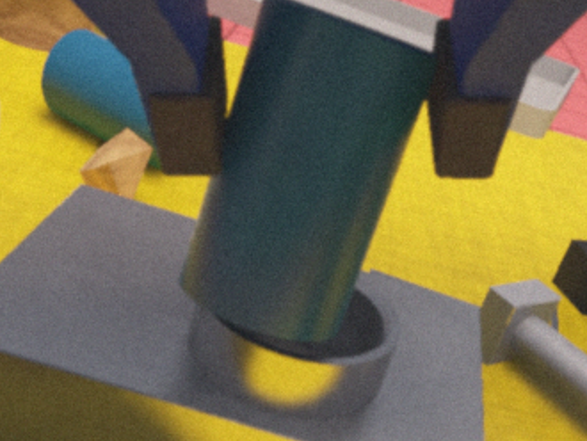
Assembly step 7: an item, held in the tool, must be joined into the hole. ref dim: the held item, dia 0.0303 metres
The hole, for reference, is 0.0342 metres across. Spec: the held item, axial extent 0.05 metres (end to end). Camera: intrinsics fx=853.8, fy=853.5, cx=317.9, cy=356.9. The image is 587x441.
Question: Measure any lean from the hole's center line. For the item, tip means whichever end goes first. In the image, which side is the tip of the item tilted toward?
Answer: Left
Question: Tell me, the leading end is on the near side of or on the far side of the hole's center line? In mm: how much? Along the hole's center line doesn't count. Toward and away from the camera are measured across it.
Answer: Near side, 11.0 mm
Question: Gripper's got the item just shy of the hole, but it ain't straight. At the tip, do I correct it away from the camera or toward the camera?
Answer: Away
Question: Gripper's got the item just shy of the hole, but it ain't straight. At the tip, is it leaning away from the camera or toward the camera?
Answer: Toward
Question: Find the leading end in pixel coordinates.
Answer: (260,303)
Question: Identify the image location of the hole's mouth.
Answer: (302,301)
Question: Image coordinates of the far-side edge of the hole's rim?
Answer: (311,262)
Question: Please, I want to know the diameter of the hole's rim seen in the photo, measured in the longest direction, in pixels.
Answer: 175 px
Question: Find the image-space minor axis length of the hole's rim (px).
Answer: 88 px
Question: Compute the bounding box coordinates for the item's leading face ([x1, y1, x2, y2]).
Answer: [179, 268, 338, 341]
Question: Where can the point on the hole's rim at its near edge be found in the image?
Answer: (291,348)
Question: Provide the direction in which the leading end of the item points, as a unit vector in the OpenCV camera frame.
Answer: [-0.33, 0.88, 0.34]
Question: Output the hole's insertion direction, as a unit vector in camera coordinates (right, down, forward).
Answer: [-0.26, 0.79, 0.55]
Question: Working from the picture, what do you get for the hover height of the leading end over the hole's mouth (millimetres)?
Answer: 3.7 mm
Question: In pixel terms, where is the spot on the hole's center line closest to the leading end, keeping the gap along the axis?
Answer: (307,285)
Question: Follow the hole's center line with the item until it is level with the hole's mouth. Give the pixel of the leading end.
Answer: (255,319)
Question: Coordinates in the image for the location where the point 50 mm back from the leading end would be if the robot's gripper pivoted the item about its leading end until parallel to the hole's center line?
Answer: (333,25)
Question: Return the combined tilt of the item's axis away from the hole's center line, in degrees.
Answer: 14 degrees
